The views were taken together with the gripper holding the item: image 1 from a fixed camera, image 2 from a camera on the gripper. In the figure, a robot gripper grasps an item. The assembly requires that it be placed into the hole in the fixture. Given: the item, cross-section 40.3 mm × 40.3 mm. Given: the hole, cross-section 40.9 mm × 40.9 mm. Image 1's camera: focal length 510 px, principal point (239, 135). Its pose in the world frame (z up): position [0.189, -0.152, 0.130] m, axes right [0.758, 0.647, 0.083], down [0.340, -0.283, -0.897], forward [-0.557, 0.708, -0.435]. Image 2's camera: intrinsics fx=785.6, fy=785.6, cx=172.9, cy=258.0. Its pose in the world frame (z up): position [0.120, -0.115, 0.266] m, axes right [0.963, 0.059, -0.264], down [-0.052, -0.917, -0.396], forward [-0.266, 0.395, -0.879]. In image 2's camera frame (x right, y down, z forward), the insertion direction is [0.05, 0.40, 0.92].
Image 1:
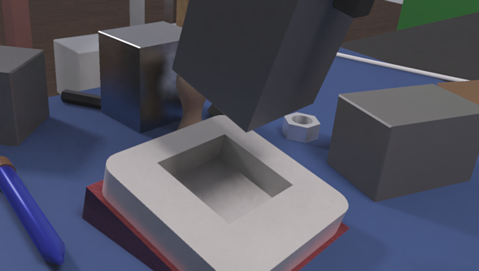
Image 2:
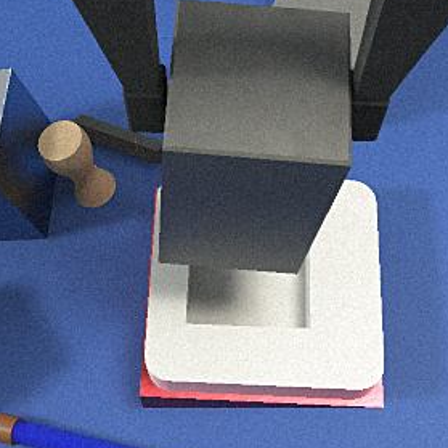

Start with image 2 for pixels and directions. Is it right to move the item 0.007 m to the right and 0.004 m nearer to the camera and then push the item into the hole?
No. Tilt the item's rear end 5° to the left, pivoting on its tip. Then make that move, and push it straight in.
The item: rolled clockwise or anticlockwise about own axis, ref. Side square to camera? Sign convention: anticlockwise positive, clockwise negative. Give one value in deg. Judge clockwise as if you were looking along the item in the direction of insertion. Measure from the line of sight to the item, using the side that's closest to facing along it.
+9
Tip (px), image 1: (243, 88)
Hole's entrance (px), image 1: (226, 174)
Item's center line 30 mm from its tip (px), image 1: (268, 19)
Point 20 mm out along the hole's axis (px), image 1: (238, 135)
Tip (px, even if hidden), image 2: (230, 206)
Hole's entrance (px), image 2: (249, 268)
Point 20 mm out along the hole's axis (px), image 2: (251, 244)
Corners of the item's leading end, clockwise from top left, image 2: (171, 145), (296, 155), (294, 272), (161, 261)
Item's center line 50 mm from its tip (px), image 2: (251, 117)
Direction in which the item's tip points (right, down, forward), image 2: [-0.03, 0.37, 0.93]
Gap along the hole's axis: 0.036 m
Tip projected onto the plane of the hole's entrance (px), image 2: (228, 255)
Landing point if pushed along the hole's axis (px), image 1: (222, 161)
